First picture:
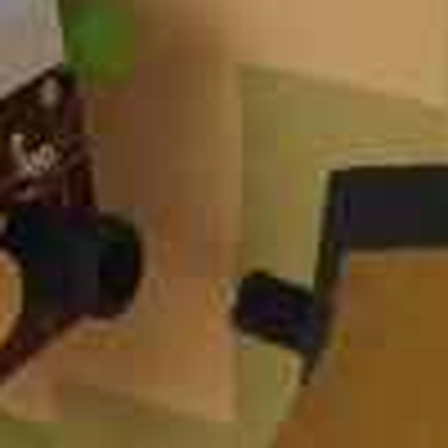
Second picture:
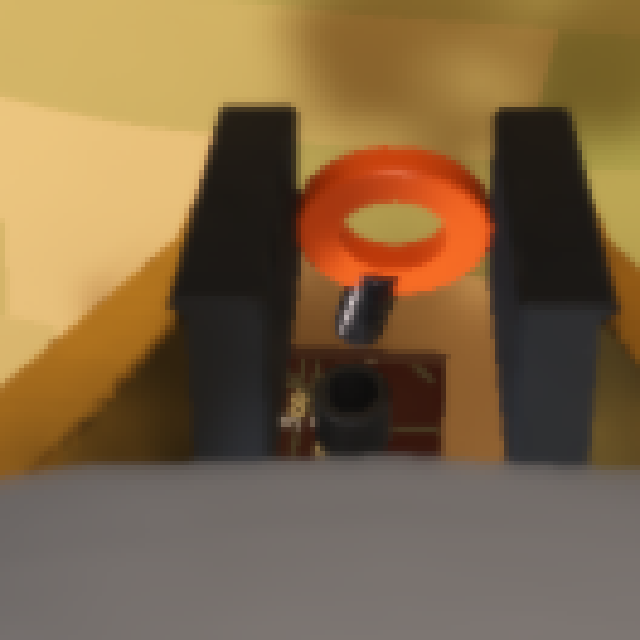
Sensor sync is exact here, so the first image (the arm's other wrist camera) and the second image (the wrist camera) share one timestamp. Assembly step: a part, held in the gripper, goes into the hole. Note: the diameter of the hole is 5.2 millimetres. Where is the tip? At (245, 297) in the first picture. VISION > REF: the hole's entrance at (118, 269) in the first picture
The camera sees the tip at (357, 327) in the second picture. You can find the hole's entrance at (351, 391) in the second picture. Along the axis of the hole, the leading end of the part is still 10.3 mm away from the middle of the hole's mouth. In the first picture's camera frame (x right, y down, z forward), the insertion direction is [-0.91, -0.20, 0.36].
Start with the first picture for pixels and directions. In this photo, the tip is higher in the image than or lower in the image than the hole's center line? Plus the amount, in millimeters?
Lower, 0.2 mm
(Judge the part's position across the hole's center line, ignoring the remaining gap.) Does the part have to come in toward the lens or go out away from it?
in
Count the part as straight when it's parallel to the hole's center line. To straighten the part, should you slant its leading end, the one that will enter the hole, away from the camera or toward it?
away
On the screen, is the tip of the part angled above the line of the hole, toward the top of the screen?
Yes
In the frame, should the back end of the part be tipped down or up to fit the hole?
up
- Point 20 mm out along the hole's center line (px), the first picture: (358, 318)
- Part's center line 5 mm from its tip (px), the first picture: (305, 322)
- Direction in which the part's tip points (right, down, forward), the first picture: [-0.90, -0.36, 0.23]
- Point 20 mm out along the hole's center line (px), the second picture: (349, 272)
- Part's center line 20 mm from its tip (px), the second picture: (403, 196)
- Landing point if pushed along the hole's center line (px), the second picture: (358, 386)
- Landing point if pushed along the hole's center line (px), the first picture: (124, 273)
